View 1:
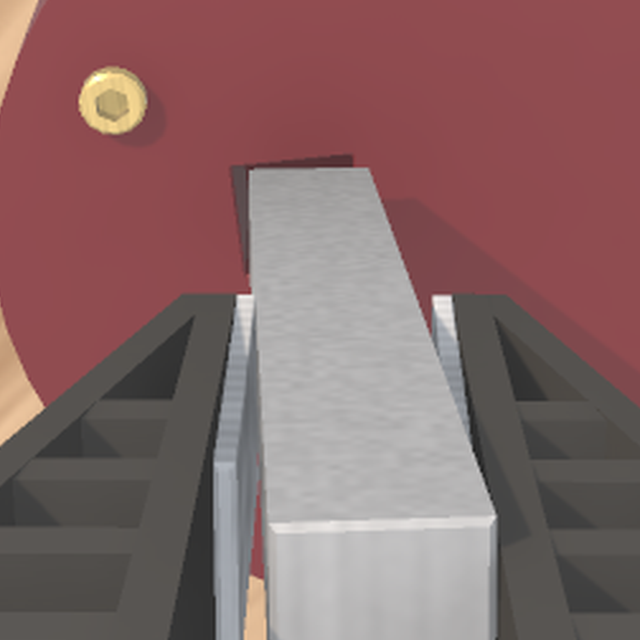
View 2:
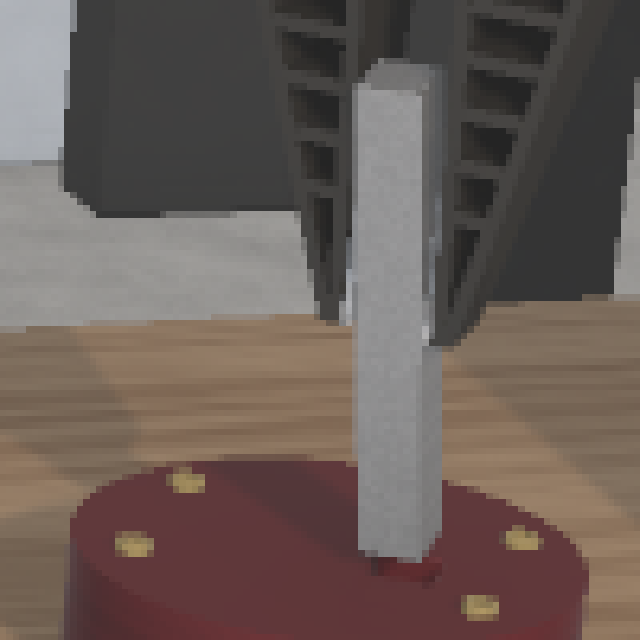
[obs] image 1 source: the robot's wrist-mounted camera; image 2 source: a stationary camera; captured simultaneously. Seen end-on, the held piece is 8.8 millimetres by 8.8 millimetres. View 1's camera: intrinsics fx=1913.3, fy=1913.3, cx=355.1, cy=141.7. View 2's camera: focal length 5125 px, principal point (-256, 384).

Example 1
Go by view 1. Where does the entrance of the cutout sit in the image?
(298, 216)

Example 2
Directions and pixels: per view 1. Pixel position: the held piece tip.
(309, 225)

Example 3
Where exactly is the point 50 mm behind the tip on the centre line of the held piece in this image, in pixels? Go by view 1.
(352, 461)

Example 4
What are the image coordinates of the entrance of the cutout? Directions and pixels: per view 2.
(404, 567)

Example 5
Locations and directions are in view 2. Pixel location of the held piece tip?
(399, 542)

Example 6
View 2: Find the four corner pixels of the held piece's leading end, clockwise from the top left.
(379, 520), (441, 531), (420, 564), (357, 552)

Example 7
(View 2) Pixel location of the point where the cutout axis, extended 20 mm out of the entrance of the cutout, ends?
(420, 426)

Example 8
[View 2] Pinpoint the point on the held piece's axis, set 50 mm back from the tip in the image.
(399, 208)

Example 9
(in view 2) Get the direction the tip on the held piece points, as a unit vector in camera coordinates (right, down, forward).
[0.06, 0.87, 0.49]

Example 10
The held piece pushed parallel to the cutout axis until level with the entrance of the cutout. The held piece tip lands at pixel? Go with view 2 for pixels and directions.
(396, 568)

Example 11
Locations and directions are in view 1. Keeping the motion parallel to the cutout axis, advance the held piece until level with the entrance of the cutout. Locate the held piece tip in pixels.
(308, 204)

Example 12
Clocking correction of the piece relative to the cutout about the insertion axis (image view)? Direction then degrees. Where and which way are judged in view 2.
CCW 5.8 deg

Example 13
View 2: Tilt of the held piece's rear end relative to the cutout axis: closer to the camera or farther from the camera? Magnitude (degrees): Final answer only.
Closer, 11.3°

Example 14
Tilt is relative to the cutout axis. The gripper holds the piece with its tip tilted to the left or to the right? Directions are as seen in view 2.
The tip is tilted to the right.

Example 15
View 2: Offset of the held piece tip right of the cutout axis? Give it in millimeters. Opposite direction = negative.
-1.0

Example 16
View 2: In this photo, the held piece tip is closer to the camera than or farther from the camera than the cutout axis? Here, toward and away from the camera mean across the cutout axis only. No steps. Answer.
Closer

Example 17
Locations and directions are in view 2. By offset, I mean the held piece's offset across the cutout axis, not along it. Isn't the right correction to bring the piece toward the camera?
No
